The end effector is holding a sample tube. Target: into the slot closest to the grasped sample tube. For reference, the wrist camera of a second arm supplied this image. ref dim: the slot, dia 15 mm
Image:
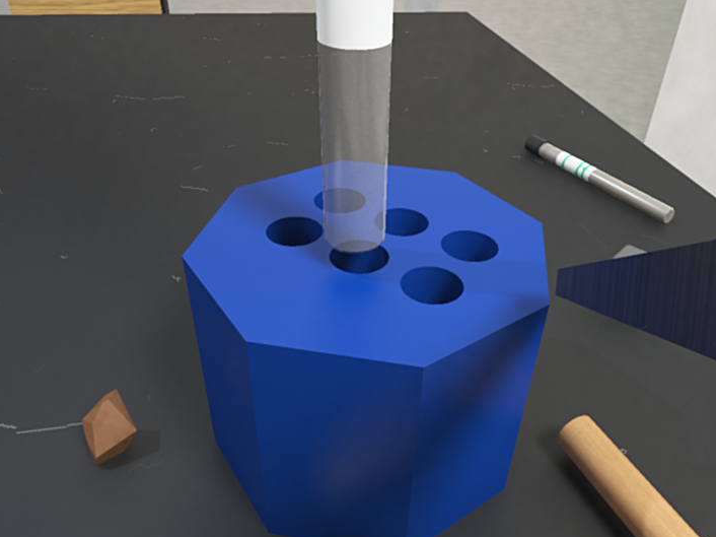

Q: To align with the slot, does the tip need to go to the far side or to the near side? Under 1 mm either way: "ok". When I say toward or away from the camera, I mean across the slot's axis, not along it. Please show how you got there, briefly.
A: Tip at (354, 238), slot at (359, 256)
Gap along the axis ≈ 6.7 mm
Pushed straight in, it lands at (354, 261)
Its miss has a component of 5.0 px to the near side
Scale that way ≈ 2.29 px/mm
Offset = 5.0 / 2.29 = 2.2 mm
Answer: Far side
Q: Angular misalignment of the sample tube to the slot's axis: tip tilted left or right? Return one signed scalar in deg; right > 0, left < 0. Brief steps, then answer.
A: Tip at (354, 238)
50 mm back along its center line: (354, 20)
If it were straight, that would be at (357, 19)
The difference has a component of 3.0 px left
At about 5.19 px/mm, that's 3.0 / 5.19 = 0.6 mm
Its upper end leans asin(0.6 / 50) = 1° that way, so its tip points right
Answer: 1
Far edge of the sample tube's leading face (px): (355, 223)
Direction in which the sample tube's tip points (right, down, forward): [-0.03, 0.82, 0.57]
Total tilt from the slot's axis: 1°
